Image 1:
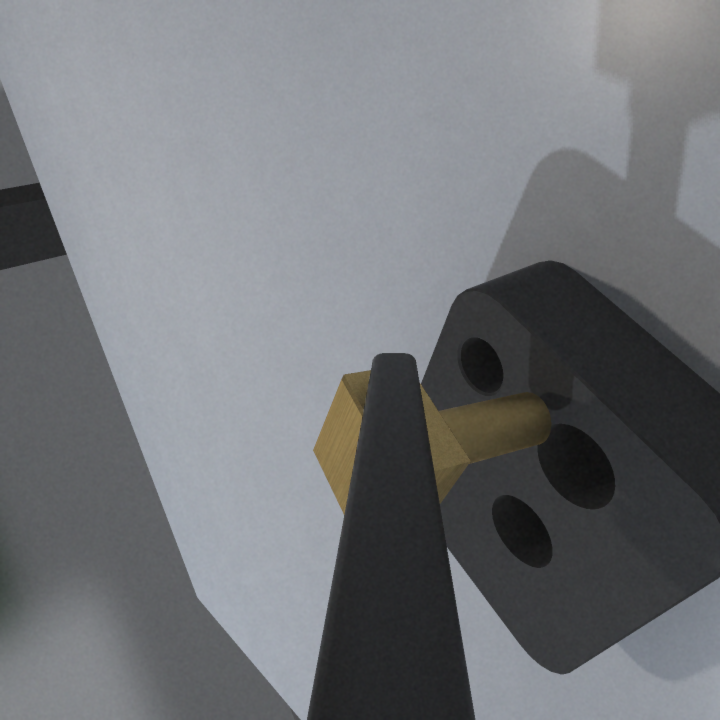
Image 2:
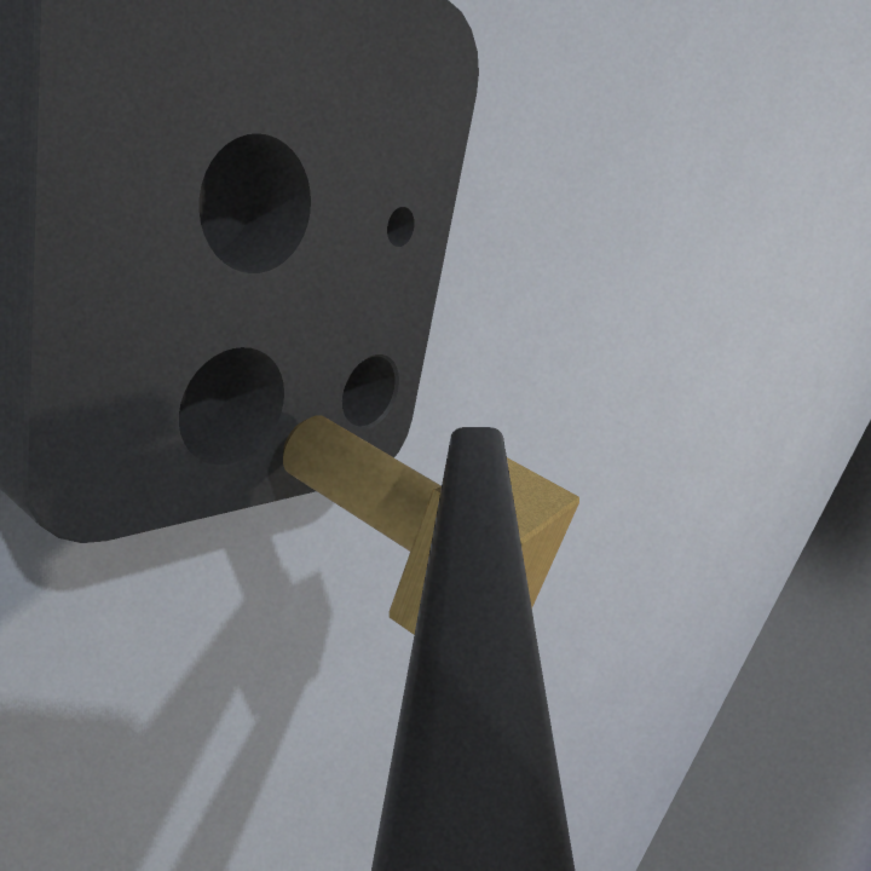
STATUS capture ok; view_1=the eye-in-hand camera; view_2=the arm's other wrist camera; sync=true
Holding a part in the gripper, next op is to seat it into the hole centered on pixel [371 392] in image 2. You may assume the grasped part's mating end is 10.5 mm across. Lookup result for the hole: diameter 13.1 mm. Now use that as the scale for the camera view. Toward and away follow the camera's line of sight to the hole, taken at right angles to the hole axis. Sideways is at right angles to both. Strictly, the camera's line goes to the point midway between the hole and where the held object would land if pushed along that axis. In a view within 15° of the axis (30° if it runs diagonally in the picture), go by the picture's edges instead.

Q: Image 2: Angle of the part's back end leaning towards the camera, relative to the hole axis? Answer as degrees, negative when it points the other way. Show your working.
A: Tip at (300, 441)
30 mm back along its center line: (453, 535)
If it were straight, that would be at (443, 518)
The difference has a component of 21.2 px away from the camera
At about 3.65 px/mm, that's 21.2 / 3.65 = 5.8 mm
Its back end leans asin(5.8 / 30) = 11° that way, so its tip points towards the camera
Answer: -11

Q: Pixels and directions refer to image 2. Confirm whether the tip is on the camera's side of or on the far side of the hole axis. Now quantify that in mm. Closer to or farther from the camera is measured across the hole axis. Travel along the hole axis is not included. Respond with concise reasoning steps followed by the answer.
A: Image 2: tip at (300, 441), hole at (371, 392)
Image 1: tip at (535, 417), hole at (479, 366)
Let g be the gap along the axis, d the offset away from image 2's camera, and s the offset downward in image 2
s ≈ 12.6 mm
In image 2 it looks -7.1 mm out along the axis: 0.76 g + 0.65 d - 0.04 s = -7.1
In image 1 it looks 13.8 mm across the axis (down is positive): -1.0 d - 0.04 s = 13.8
Solving: g = 3.6 mm, d = -14.3 mm
Answer: 14.3 mm to the camera's side

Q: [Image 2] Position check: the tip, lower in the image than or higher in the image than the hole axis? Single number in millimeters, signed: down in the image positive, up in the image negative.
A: 12.6

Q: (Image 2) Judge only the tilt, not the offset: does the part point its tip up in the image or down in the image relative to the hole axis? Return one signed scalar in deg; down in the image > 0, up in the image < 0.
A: -4
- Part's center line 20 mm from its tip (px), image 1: (456, 436)
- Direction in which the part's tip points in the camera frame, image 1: [0.86, -0.13, 0.50]
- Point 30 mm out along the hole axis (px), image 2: (506, 452)
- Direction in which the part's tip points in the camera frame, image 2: [-0.80, -0.45, 0.40]
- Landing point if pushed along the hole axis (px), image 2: (286, 433)
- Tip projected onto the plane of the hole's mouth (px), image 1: (547, 410)
